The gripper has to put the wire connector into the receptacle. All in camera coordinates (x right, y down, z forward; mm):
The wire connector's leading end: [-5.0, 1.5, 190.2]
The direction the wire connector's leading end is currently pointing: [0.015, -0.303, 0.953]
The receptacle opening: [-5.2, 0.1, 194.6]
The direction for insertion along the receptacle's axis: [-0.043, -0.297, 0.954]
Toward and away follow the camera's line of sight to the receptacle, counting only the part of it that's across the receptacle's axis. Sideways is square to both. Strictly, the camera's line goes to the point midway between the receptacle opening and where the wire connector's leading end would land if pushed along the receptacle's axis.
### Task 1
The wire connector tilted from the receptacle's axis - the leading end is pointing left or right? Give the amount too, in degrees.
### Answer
right, 3 degrees
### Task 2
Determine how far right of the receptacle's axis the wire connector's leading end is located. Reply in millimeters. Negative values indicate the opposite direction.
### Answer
0
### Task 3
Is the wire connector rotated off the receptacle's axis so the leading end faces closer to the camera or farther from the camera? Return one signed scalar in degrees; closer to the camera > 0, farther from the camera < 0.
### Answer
0
